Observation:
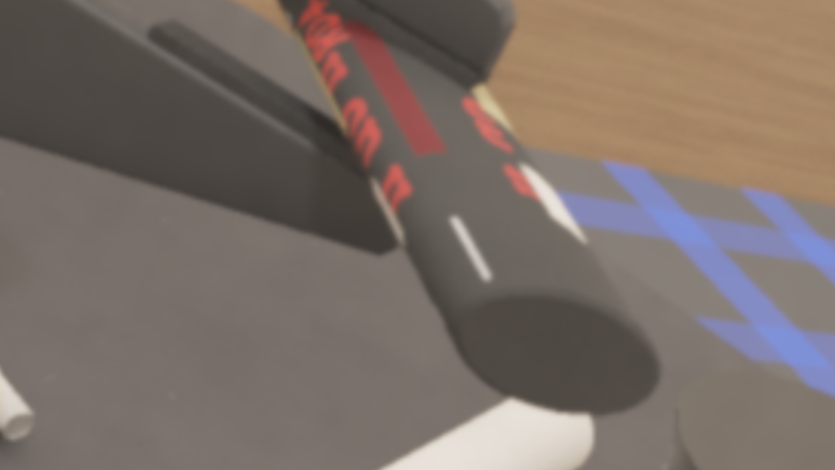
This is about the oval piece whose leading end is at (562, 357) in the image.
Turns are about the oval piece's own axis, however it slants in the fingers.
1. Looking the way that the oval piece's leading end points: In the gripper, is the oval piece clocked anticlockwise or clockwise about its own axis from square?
Anticlockwise
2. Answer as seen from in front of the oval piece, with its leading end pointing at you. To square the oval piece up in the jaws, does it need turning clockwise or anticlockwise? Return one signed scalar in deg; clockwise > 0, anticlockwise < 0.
-8
